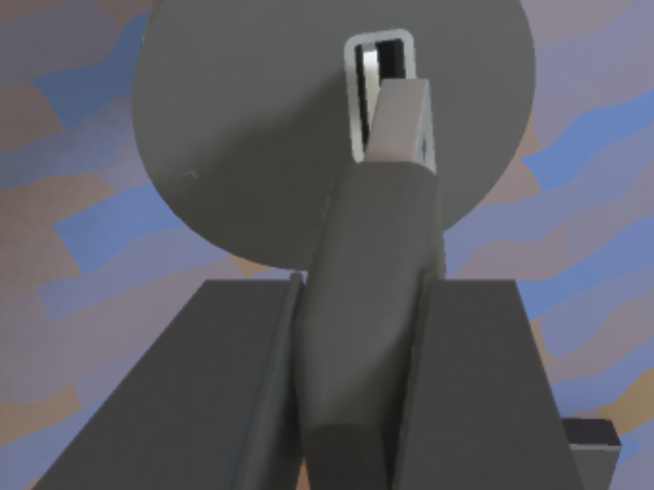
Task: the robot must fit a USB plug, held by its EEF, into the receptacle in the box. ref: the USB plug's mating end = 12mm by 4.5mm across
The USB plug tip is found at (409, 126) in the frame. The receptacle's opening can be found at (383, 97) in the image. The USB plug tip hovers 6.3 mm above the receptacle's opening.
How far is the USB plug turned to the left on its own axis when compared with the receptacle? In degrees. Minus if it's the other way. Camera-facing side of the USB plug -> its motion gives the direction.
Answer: 0

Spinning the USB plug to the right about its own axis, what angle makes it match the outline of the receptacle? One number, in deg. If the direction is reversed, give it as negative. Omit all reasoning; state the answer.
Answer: 0

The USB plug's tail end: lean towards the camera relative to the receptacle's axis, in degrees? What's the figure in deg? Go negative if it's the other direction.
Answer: -11

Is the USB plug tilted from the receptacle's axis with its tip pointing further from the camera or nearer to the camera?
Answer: nearer

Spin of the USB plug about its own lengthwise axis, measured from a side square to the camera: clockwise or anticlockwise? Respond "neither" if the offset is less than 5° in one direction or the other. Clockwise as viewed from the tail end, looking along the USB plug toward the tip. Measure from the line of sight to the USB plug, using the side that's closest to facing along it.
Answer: anticlockwise

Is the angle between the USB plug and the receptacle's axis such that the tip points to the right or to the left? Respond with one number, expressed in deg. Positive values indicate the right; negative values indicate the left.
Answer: 17

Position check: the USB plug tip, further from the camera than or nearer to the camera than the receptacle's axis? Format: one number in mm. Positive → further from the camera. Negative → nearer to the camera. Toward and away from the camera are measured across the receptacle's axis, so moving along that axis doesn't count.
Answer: 0
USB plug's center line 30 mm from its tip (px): (354, 418)
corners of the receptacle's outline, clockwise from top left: (353, 44), (403, 37), (411, 148), (363, 156)
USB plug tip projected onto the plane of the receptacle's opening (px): (401, 96)
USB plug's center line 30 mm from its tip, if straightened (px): (463, 329)
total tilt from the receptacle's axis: 21°
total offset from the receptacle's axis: 2 mm
